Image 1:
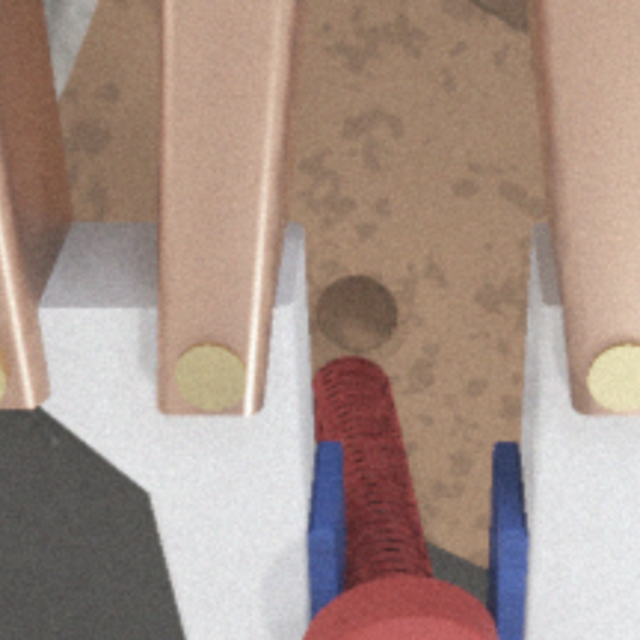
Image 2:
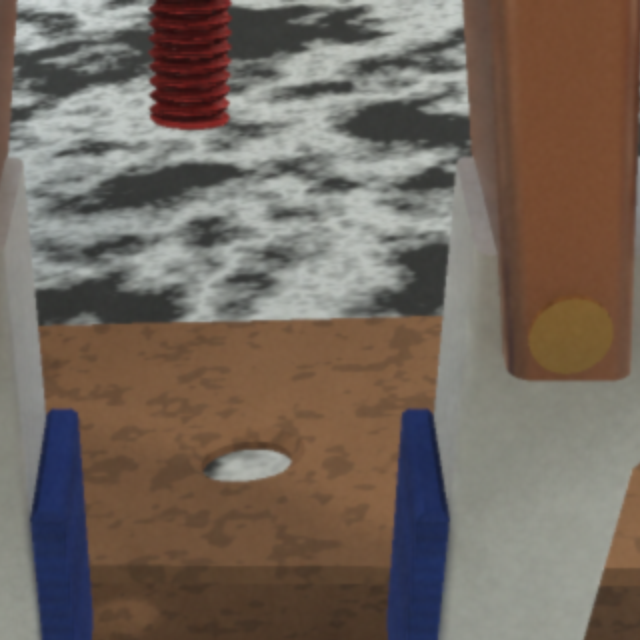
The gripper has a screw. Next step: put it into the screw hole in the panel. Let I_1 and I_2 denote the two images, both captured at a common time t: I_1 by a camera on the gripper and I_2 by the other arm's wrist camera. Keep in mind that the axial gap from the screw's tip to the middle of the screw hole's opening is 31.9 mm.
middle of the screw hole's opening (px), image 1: x=356, y=318
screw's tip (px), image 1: x=349, y=391
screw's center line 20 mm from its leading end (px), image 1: x=372, y=511
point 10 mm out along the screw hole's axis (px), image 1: x=353, y=361
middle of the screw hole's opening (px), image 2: x=245, y=453
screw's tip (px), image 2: x=189, y=120
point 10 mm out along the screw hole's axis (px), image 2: x=235, y=363
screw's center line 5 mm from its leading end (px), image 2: x=189, y=67
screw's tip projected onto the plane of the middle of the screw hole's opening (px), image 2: x=223, y=420
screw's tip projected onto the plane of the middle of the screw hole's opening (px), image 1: x=359, y=244

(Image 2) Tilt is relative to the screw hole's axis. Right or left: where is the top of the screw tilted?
right

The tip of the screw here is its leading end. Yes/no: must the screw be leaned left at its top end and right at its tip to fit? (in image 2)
yes

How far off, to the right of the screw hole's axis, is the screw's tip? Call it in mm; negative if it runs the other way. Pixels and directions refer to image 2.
-1.9

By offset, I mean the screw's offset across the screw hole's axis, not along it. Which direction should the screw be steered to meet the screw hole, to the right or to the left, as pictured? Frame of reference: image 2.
It should be steered to the right.

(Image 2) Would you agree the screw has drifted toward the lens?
No

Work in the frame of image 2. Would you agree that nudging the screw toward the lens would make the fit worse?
No

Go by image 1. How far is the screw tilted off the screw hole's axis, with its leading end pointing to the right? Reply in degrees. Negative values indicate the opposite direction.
-7
